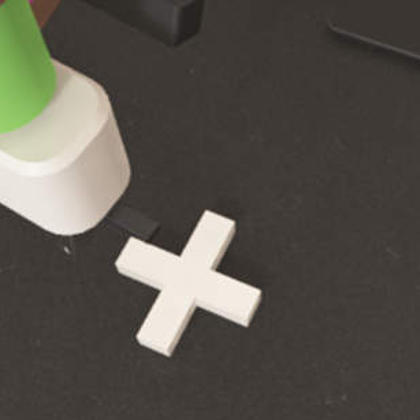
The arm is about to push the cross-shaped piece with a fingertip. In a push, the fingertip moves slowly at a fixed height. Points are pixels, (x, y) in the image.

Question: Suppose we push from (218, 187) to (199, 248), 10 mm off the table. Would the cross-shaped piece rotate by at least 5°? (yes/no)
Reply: no
